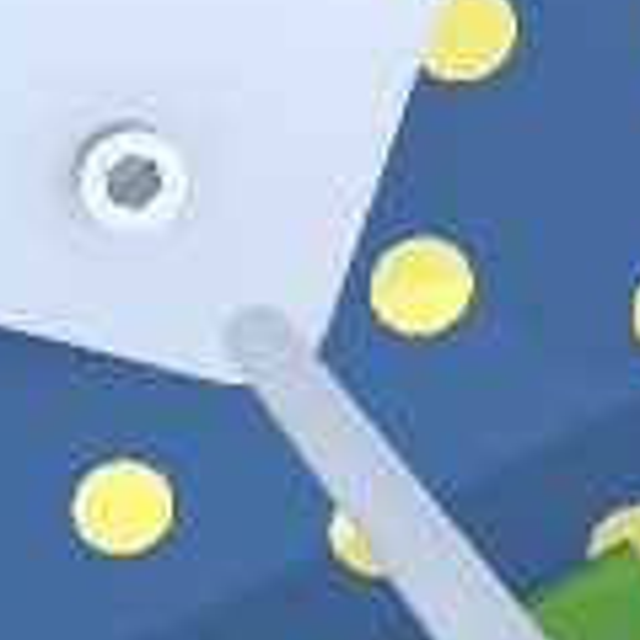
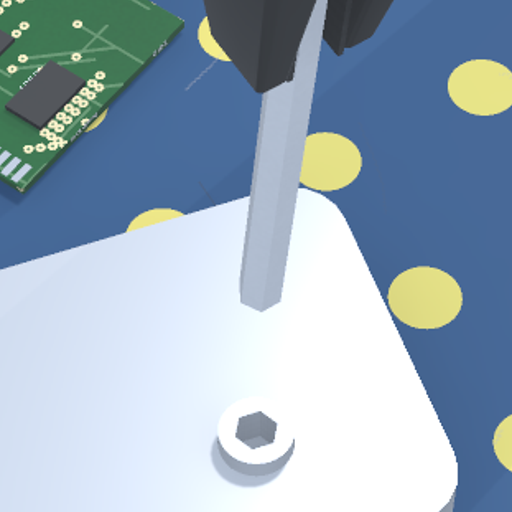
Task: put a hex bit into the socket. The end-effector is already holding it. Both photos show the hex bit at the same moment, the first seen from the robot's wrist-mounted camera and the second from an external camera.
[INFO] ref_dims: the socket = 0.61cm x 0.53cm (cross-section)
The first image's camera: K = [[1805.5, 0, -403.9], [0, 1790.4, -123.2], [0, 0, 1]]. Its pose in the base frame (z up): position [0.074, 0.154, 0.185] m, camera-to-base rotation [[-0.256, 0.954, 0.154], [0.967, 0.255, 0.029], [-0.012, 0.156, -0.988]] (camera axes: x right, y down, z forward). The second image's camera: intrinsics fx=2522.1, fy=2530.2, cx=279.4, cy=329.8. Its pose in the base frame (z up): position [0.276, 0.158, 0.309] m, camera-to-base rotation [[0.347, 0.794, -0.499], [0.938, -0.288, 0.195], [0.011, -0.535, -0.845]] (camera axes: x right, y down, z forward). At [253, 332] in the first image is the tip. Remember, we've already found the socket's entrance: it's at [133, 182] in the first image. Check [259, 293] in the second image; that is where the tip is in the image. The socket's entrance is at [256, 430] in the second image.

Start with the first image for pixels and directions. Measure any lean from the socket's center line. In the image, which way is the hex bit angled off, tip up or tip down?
Tip up
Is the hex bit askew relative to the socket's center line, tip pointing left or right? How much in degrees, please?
left, 1°
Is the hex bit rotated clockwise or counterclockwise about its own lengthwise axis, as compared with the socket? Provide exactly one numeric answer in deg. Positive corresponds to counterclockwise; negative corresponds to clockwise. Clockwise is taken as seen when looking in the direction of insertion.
14
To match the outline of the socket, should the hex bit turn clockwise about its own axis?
yes
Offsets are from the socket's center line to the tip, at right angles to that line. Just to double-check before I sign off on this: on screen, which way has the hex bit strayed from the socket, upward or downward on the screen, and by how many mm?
Downward, 0.8 mm
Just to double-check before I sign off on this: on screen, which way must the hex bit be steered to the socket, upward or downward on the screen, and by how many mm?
Upward, 0.8 mm
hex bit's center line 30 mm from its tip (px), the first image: [429, 562]
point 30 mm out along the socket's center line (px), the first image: [237, 301]
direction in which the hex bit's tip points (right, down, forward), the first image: [-0.01, -0.24, 0.97]
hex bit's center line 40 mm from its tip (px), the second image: [285, 109]
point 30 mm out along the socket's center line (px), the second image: [257, 308]
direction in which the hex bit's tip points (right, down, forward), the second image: [-0.08, 0.49, 0.87]
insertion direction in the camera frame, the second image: [-0.01, 0.54, 0.84]
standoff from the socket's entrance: 34.5 mm
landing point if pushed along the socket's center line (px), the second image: [258, 434]
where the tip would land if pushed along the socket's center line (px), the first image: [130, 189]
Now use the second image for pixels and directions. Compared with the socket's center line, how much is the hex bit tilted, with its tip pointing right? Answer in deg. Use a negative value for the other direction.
-4
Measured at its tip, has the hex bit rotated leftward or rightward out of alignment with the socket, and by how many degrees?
Leftward, 4°
